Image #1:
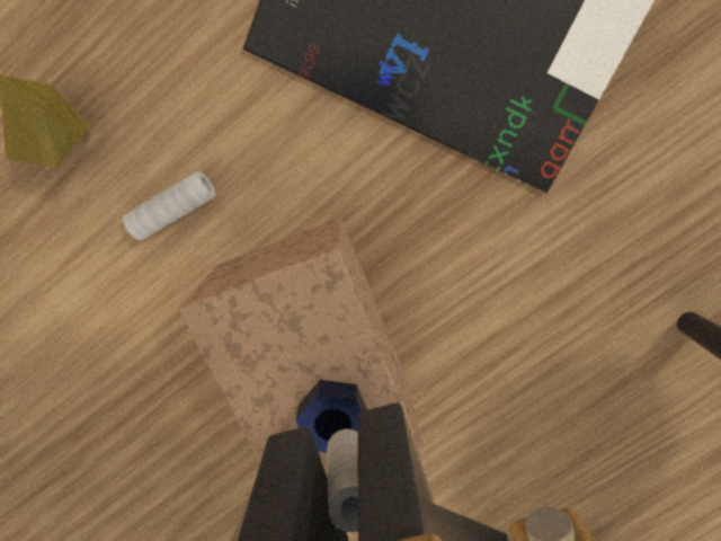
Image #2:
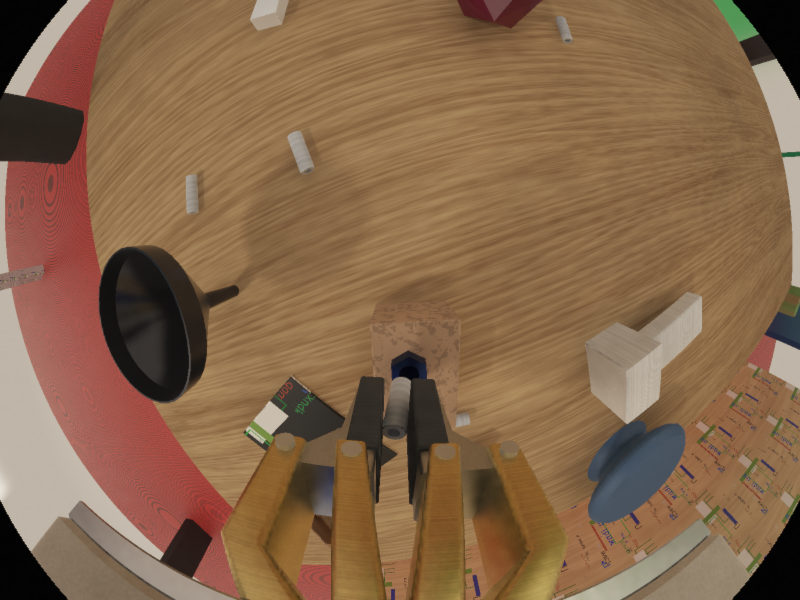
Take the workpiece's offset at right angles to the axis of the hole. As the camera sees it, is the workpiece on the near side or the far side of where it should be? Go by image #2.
the near side
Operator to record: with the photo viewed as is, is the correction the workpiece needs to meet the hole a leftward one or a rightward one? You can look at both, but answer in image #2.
Rightward
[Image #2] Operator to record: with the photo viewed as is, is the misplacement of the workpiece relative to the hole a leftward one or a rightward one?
Leftward
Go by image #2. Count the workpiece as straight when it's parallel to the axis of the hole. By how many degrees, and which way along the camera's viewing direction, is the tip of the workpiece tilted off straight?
12° toward the camera
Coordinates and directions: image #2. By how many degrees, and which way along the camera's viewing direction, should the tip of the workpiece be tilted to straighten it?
12° away from the camera
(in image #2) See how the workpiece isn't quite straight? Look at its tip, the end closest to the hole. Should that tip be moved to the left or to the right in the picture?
Left
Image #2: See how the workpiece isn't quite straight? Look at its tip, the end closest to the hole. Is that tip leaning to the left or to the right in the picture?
Right
